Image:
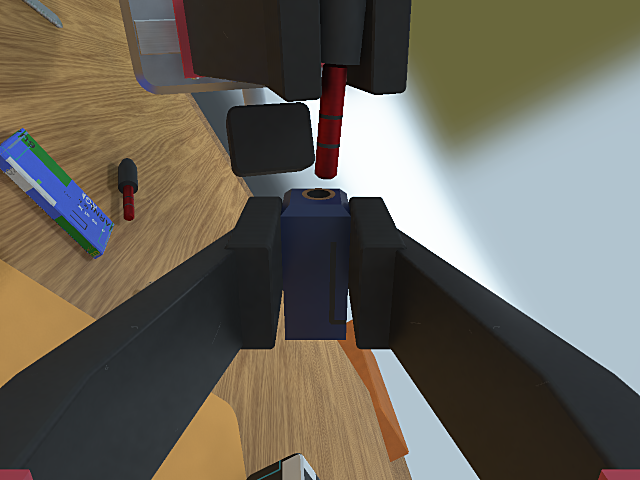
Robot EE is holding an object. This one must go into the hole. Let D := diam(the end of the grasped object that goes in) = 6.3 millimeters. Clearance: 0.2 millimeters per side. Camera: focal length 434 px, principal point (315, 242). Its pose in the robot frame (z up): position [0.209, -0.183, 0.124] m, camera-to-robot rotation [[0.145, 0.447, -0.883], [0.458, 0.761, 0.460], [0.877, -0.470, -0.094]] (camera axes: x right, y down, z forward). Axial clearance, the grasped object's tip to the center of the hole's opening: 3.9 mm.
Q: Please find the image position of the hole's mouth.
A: (318, 193)
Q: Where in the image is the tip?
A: (325, 177)
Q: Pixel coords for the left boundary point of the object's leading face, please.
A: (317, 176)
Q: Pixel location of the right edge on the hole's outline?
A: (330, 194)
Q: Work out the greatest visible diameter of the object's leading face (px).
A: 16 px
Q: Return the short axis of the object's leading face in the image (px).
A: 5 px
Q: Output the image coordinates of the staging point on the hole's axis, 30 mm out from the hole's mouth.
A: (319, 80)
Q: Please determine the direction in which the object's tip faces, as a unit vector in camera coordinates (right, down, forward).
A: [-0.07, 0.89, 0.44]
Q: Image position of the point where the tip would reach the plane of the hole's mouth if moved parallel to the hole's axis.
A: (325, 190)
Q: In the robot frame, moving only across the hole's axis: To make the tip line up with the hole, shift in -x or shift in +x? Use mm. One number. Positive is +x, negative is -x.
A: 2.7
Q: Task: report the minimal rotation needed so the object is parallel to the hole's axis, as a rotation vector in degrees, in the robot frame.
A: [4, 0, 0]
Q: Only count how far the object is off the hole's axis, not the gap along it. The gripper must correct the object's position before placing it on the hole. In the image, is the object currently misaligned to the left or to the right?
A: To the right
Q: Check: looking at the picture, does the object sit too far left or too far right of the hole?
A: Too far right
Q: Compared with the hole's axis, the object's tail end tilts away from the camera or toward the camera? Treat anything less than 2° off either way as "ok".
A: ok
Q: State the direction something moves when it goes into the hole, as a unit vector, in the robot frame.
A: [0.00, 0.89, -0.46]
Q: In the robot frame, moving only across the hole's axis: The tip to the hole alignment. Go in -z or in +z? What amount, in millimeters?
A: -z, 2.1 mm
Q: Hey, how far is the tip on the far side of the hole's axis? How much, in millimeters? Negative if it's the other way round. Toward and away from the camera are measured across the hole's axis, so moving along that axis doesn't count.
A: 3.1
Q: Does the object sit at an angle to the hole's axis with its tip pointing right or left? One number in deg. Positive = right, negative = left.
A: -4
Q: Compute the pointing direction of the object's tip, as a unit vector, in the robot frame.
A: [0.00, 0.85, -0.53]
